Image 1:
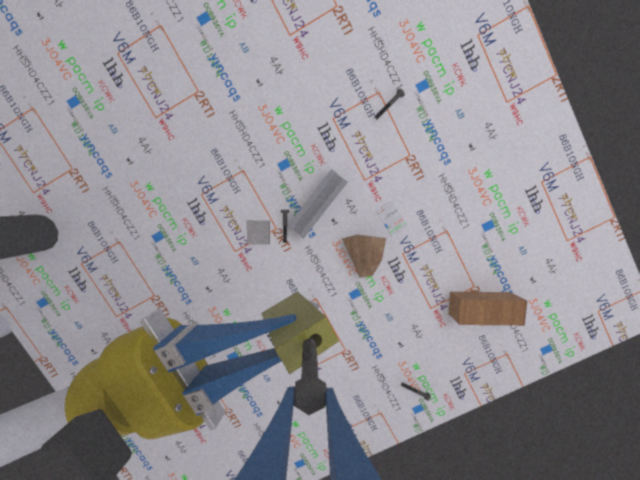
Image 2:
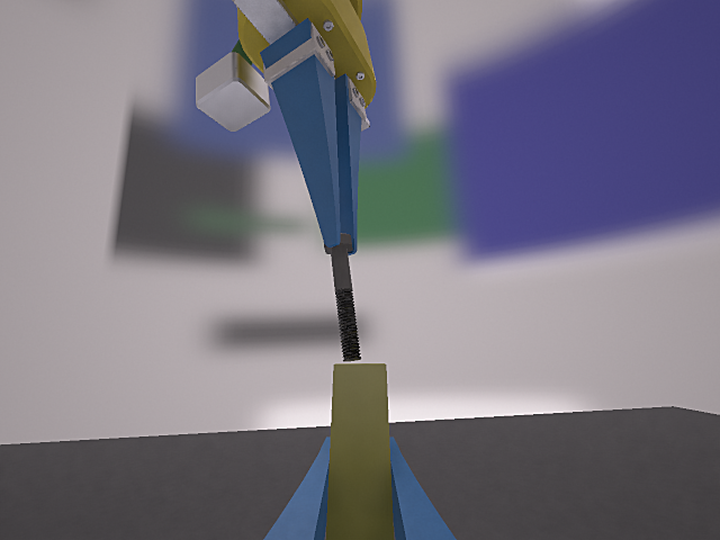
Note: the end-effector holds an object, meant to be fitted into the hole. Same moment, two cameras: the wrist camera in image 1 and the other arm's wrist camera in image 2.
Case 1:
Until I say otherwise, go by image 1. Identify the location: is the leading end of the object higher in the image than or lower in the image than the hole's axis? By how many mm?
higher, 0.6 mm

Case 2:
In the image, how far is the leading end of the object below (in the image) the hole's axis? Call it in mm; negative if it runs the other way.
-0.6

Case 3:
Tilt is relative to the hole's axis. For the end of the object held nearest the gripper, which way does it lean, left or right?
left

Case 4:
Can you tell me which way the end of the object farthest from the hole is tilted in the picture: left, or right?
Left

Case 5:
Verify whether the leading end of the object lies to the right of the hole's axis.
no

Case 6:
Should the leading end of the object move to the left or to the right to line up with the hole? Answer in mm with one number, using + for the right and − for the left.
5.4
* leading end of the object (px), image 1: [309, 344]
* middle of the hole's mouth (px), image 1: [315, 340]
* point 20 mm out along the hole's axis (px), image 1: [325, 354]
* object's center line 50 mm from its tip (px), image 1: [310, 391]
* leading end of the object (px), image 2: [352, 360]
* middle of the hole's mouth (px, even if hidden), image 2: [359, 379]
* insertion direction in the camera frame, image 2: [0.00, 0.84, -0.54]
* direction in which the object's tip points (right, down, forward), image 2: [0.13, 0.93, -0.33]
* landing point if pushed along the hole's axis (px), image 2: [352, 376]
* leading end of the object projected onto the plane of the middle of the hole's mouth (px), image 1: [306, 340]

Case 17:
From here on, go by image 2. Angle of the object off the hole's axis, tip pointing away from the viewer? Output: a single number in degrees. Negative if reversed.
13

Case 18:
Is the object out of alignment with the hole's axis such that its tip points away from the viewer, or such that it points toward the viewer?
away
